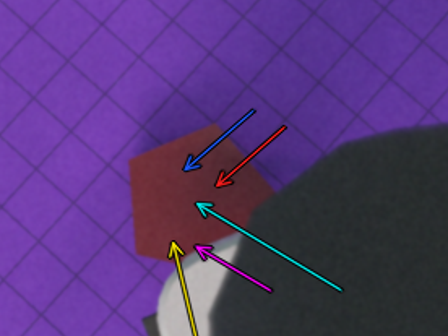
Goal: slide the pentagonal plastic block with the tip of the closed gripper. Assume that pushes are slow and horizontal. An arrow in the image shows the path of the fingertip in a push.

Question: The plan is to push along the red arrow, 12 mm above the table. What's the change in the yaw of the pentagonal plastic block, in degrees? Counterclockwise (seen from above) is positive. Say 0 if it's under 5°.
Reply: 0
